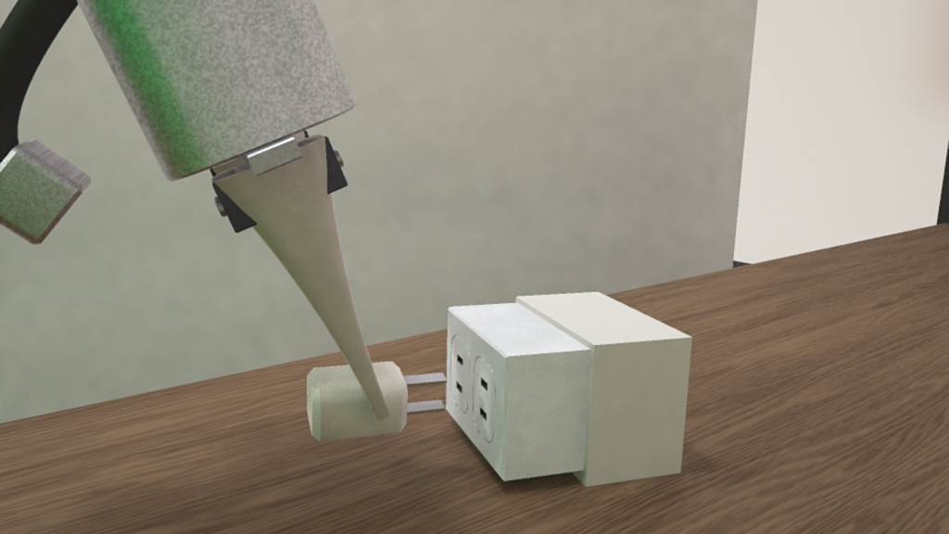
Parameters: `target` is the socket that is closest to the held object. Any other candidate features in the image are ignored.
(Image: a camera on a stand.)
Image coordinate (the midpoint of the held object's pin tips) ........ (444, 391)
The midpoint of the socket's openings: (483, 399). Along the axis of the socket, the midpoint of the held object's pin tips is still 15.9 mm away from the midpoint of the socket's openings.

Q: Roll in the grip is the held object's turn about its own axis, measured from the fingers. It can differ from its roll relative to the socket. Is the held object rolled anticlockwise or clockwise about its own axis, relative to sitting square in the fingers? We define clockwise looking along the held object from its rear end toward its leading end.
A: Clockwise

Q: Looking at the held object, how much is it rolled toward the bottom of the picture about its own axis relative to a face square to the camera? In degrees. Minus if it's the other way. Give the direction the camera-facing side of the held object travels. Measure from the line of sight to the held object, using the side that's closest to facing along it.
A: 32

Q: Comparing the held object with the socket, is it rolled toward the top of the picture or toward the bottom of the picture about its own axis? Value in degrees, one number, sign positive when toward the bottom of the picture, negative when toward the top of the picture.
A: 11

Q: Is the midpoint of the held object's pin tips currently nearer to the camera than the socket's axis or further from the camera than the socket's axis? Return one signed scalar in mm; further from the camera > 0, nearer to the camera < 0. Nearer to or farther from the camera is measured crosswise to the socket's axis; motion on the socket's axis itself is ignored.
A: 1.1

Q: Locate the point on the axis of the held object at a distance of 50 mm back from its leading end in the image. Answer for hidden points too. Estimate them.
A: (317, 404)

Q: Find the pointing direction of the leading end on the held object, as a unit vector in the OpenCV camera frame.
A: [0.95, -0.05, 0.30]

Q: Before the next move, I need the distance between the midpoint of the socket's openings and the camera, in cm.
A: 32.3 cm

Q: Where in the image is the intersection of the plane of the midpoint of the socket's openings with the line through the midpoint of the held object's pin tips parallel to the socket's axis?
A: (481, 388)

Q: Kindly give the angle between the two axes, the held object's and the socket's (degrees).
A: 2 degrees
